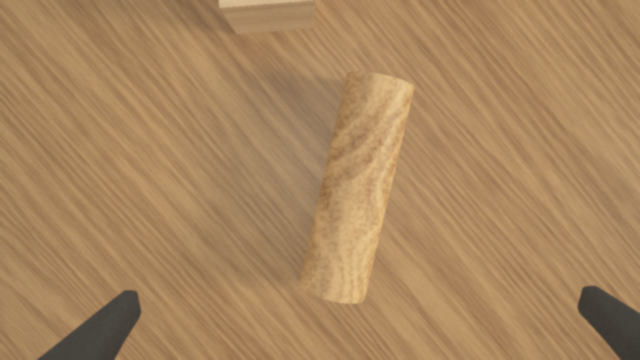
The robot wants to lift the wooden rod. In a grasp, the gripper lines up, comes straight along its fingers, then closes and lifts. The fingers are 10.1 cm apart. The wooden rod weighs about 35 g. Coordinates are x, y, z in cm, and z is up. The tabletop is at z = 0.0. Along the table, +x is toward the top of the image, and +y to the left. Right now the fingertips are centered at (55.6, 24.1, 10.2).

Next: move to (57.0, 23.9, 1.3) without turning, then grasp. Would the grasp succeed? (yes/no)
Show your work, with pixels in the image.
Open fingertips: (226, 201) and (461, 199)
Their height above the table: 1.3 cm
Way in: clear.
The fingers overlap it by 1.9 cm from their tips.
Width at the pads: 3.0 cm
Once gripped, the pads press on it about 15° from head-on.
Weight: about 35 g
Center of mass: (355, 187)
The pads can hold that.
Answer: yes
